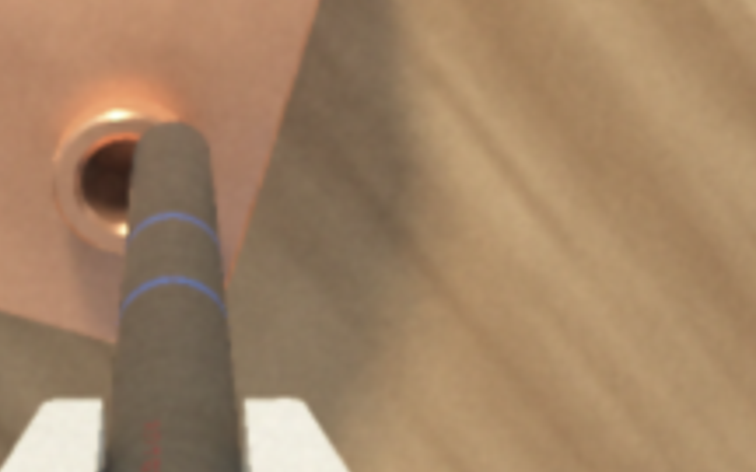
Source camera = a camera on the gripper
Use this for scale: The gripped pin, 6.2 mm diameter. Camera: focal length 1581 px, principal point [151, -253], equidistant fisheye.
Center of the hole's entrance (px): [126, 184]
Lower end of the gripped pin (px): [172, 158]
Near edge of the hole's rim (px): [126, 140]
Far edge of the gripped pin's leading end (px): [172, 195]
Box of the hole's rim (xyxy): [80, 140, 171, 227]
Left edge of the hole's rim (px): [80, 183]
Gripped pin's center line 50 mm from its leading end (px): [173, 403]
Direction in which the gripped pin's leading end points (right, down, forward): [0.01, 0.01, 1.00]
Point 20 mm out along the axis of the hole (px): [121, 261]
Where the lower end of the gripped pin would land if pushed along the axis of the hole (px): [172, 157]
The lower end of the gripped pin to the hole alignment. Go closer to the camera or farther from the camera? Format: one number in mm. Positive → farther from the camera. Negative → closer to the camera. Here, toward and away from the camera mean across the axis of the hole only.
2
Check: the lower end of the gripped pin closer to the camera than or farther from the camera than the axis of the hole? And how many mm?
Closer, 2 mm
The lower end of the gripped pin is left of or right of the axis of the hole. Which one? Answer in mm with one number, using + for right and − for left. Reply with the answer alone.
4
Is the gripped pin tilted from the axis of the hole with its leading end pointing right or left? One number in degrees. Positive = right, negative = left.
1
